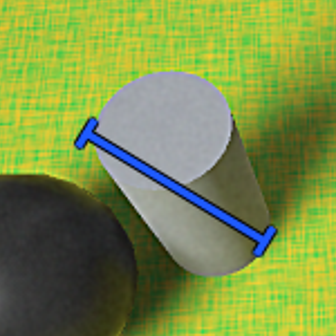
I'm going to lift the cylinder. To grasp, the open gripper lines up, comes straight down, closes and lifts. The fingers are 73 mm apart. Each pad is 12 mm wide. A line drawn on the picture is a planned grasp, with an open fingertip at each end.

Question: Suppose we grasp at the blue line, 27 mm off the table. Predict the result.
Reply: It's held firmly, and lifts cleanly.
